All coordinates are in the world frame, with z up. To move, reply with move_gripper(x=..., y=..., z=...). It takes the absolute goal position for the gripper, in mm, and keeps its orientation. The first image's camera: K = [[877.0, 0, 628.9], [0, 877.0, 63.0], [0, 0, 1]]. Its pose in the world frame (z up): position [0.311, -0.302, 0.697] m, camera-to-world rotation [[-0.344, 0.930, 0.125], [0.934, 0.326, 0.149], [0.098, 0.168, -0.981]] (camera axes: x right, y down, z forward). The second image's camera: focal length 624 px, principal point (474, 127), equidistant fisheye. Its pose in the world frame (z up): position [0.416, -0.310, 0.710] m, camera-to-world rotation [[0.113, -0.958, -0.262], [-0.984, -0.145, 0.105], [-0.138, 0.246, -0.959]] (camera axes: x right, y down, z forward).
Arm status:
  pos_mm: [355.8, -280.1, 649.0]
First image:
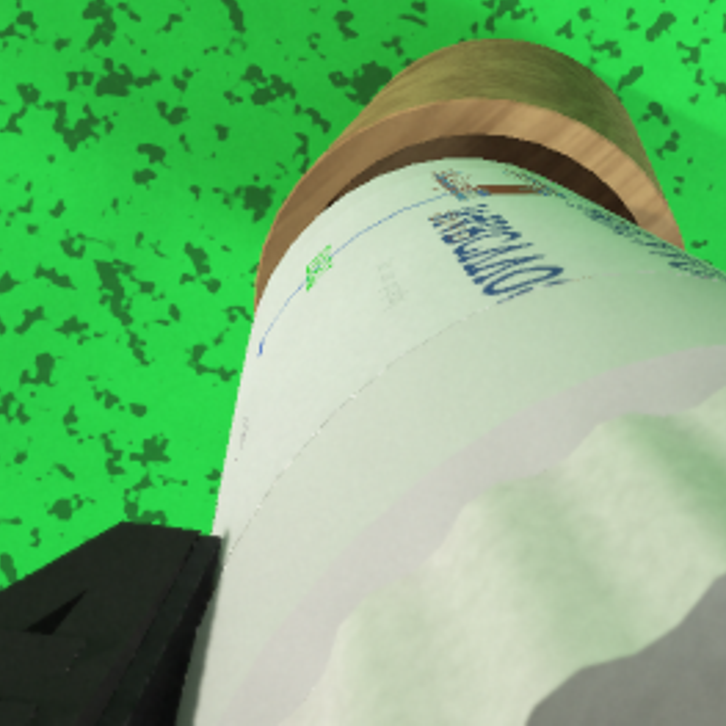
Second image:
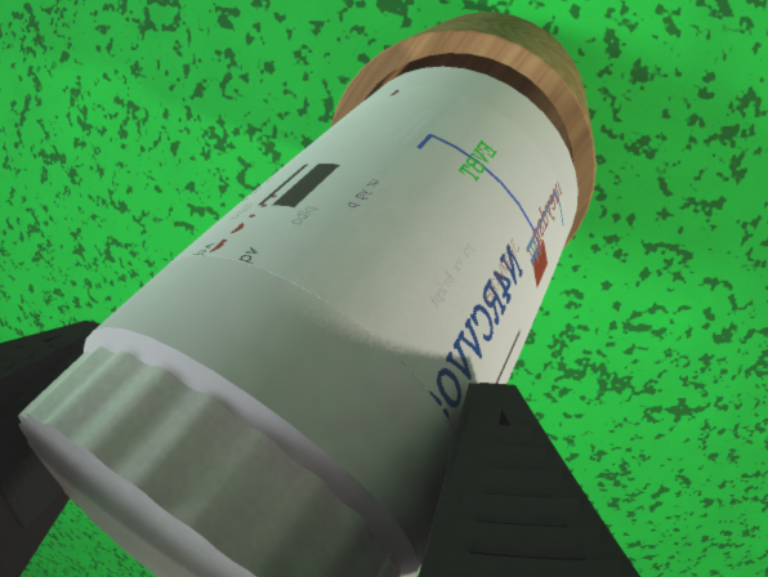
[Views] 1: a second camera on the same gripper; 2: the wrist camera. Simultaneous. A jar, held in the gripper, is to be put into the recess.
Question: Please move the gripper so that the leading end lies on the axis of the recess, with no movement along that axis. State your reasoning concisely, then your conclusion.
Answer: Now at [355.8, -280.1, 649.0]
Move by [-1.6, 2.5, 0.0]
x: 355.8 - 1.6 = 354.2
y: -280.1 + 2.5 = -277.6
z: 649.0 + 0.0 = 649.0
=> move_gripper(x=354.2, y=-277.6, z=649.0)
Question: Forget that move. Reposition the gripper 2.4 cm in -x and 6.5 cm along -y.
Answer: move_gripper(x=331.8, y=-345.1, z=649.0)
